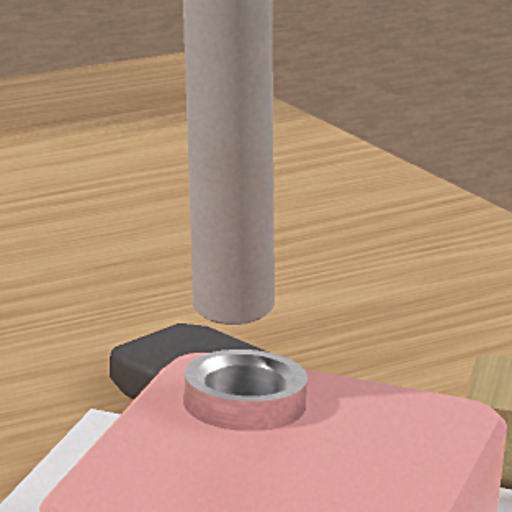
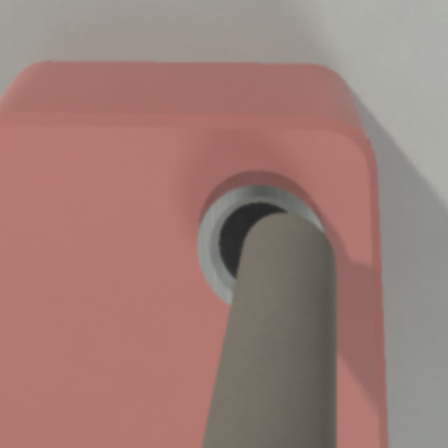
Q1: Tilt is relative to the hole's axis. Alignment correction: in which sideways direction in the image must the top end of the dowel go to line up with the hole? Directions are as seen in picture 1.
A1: Right
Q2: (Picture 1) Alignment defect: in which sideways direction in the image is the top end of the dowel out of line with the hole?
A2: Left
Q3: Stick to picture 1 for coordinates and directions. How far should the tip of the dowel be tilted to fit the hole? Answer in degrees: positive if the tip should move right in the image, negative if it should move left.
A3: -3.5°
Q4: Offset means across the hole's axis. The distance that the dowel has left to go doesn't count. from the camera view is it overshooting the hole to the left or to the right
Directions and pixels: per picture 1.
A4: to the left
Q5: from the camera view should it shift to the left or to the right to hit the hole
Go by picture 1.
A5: to the right
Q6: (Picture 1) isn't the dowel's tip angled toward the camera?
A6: no
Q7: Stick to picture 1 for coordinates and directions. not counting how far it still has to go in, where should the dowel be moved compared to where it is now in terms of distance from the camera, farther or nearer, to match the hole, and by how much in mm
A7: nearer, 4.6 mm
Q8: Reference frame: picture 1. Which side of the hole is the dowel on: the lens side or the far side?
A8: the far side
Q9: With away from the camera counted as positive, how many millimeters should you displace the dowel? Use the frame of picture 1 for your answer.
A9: -4.6 mm
